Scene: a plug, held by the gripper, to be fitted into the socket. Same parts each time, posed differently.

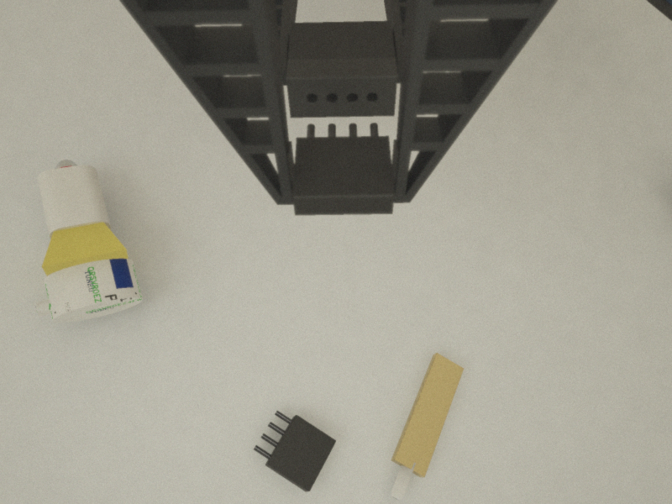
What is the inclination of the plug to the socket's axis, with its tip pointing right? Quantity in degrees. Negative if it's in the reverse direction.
0
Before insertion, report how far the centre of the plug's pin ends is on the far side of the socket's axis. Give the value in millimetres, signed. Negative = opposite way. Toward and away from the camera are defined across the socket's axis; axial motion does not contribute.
0.0
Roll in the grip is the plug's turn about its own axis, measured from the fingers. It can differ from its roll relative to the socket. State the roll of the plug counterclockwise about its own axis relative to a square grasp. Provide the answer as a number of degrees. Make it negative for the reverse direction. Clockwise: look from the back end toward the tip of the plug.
0
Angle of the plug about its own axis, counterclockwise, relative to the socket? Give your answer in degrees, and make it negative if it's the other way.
0
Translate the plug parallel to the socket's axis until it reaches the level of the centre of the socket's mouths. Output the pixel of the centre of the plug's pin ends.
[342, 98]
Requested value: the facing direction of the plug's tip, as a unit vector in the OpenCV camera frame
[0.00, -0.79, 0.61]

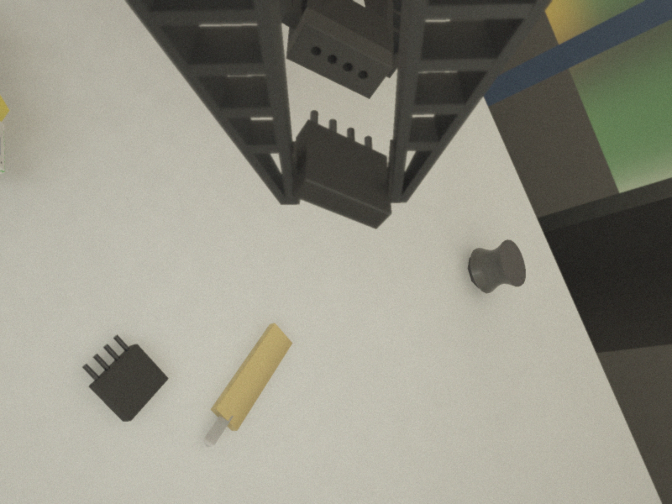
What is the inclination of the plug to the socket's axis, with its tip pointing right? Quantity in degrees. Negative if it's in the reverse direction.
0
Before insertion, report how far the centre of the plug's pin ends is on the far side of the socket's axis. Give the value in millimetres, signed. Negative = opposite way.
-2.3
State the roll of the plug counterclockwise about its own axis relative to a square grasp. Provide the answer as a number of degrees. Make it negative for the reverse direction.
-32
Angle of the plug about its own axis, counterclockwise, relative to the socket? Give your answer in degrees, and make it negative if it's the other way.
-1
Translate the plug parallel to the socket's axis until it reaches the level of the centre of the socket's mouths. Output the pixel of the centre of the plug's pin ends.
[340, 56]
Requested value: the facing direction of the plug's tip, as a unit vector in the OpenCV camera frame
[0.00, -0.79, 0.61]

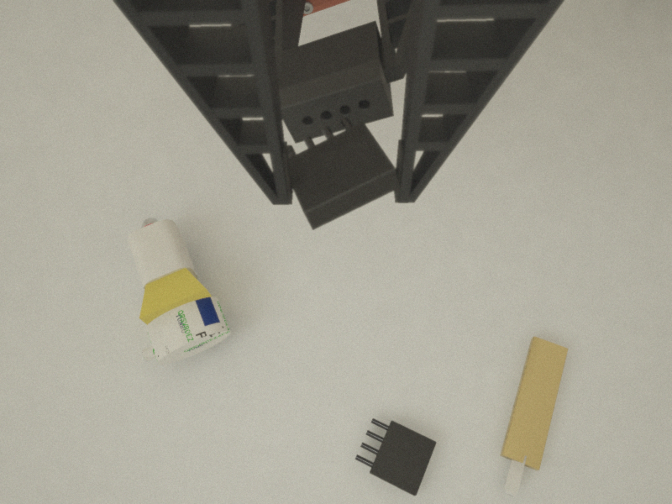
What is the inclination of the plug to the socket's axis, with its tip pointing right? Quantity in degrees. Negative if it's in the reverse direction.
-18
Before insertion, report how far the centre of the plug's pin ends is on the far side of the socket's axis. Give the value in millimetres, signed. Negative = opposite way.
-0.5
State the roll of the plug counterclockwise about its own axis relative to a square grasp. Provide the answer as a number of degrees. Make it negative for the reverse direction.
17
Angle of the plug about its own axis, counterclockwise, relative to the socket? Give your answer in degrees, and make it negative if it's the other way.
-2
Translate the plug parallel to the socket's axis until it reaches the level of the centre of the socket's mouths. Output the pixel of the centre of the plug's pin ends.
[317, 111]
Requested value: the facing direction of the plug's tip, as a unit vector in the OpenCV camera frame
[-0.32, -0.68, 0.66]

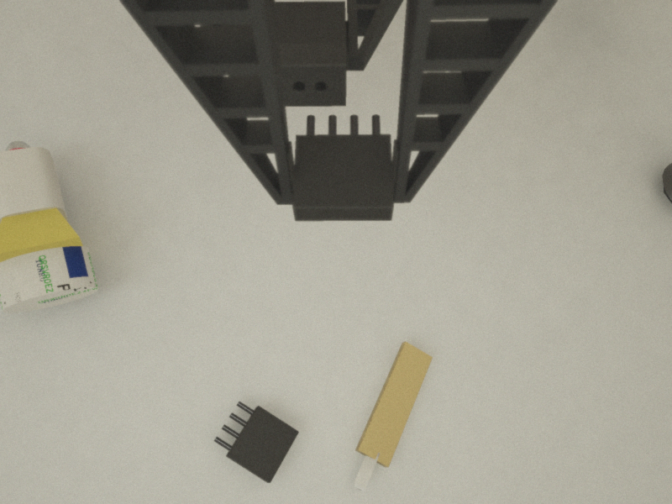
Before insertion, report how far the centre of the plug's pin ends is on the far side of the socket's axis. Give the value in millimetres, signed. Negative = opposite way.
2.2
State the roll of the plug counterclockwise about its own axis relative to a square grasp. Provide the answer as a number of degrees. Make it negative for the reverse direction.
0
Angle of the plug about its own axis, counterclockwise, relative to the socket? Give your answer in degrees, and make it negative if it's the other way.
1
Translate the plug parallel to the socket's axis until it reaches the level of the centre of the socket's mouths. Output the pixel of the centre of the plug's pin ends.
[343, 97]
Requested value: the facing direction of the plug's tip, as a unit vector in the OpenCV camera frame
[0.01, -0.91, 0.42]

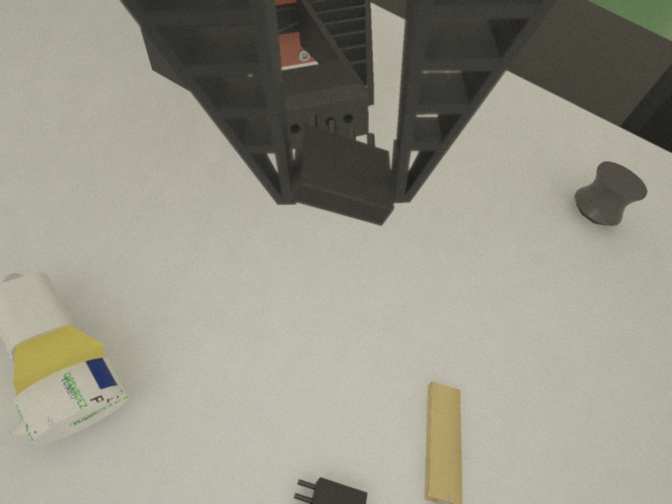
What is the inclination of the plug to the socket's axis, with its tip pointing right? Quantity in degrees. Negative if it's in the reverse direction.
17
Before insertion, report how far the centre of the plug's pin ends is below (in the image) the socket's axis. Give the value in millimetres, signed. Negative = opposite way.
-7.8
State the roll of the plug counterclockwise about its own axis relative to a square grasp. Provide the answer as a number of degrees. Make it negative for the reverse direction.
-24
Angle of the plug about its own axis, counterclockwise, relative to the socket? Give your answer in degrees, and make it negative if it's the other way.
-24
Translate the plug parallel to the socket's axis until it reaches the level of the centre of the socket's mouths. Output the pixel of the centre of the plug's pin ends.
[322, 97]
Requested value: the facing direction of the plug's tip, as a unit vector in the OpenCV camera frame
[0.00, -0.79, 0.61]

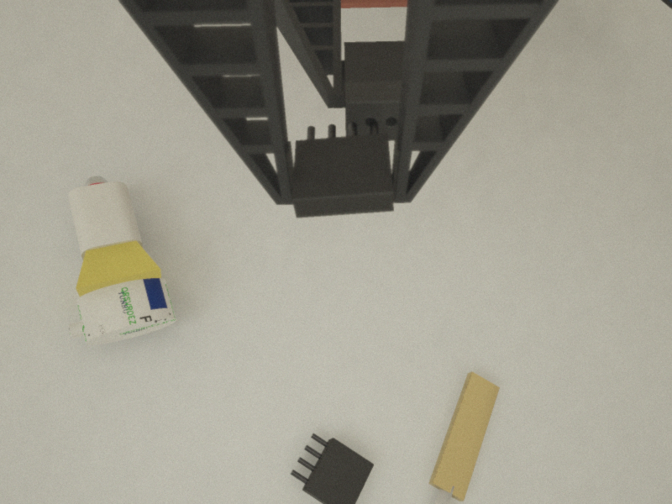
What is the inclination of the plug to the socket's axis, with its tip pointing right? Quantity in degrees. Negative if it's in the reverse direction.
0
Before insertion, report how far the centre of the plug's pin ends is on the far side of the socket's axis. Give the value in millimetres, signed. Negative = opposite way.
-2.0
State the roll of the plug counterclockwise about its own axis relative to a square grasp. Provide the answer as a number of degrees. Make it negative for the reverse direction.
5
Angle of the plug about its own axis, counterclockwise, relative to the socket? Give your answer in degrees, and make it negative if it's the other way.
5
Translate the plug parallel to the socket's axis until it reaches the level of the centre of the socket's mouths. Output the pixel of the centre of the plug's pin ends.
[342, 120]
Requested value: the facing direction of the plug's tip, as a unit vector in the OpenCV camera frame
[0.00, -0.79, 0.61]

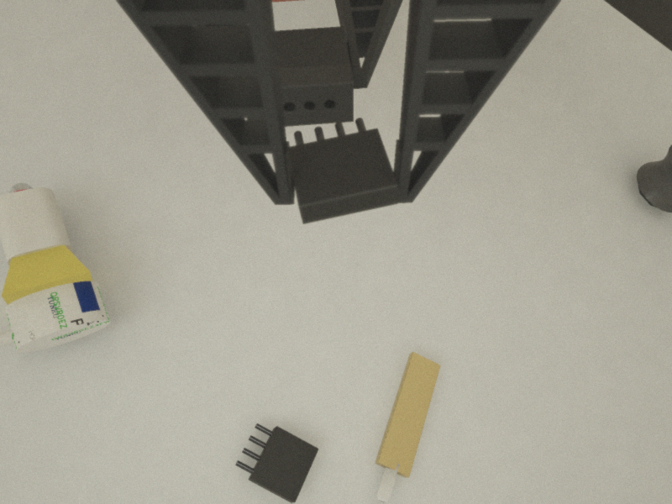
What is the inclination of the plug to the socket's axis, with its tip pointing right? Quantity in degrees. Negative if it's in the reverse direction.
-5
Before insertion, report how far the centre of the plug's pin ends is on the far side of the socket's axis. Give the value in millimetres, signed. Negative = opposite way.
-0.2
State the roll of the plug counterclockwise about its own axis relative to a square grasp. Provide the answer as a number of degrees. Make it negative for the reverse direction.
5
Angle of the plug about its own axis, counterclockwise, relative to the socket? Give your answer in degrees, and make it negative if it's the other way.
5
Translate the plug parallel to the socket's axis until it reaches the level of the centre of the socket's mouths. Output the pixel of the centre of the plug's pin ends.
[325, 103]
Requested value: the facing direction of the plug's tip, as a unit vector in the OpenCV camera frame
[-0.18, -0.78, 0.60]

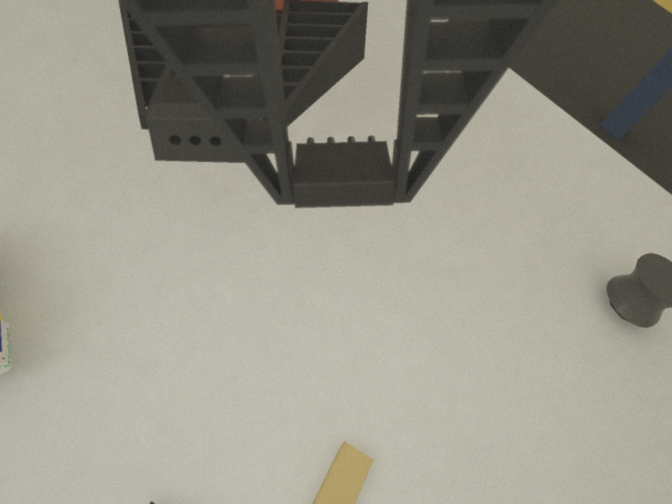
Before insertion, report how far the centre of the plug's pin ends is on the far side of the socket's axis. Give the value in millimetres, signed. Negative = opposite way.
-7.9
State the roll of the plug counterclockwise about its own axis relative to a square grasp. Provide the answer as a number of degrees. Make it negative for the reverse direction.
0
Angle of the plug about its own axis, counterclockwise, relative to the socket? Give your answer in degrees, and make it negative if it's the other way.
3
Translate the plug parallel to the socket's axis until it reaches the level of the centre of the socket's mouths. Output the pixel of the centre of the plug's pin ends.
[340, 139]
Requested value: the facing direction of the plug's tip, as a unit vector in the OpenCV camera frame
[-0.02, -0.62, 0.79]
